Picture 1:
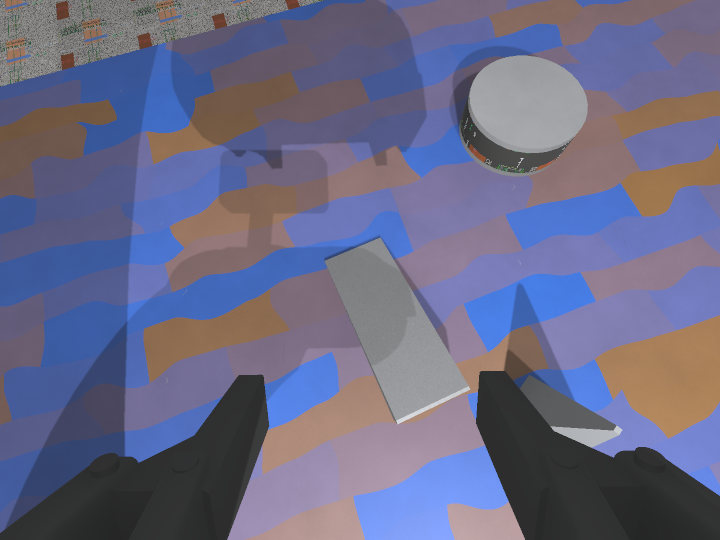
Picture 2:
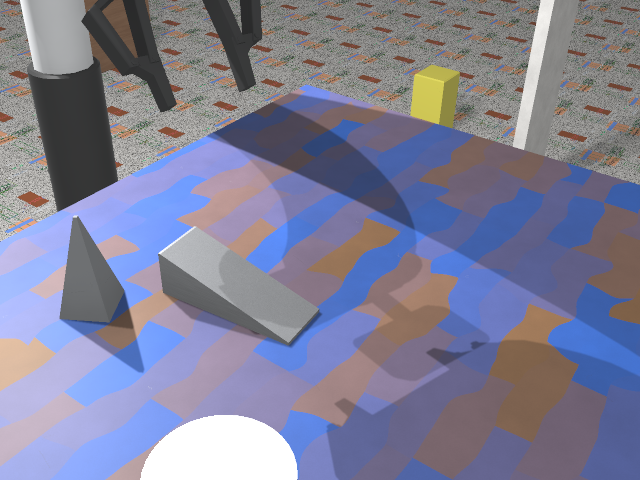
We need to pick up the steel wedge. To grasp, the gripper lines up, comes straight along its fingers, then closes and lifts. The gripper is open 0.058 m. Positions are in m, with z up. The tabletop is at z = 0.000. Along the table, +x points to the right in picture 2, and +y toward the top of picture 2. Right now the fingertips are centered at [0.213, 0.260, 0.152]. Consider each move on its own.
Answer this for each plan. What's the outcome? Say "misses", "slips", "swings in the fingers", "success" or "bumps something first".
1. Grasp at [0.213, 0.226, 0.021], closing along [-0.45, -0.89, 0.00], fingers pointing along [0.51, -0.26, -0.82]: success
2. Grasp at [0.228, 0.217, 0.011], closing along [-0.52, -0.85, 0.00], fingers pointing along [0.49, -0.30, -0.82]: success
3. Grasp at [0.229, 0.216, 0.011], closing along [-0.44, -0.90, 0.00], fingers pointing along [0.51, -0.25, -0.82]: success
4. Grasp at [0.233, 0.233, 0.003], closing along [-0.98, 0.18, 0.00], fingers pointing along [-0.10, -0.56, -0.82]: bumps something first
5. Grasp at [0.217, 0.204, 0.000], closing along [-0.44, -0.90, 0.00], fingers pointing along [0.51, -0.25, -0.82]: bumps something first
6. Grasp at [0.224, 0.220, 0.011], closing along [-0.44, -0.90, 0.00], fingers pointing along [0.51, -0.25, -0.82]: success
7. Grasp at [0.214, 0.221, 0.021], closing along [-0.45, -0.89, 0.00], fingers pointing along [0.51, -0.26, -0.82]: success
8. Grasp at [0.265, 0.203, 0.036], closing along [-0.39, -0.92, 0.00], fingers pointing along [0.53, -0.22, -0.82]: misses
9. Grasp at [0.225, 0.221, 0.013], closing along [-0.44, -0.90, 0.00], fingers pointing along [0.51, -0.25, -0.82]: success
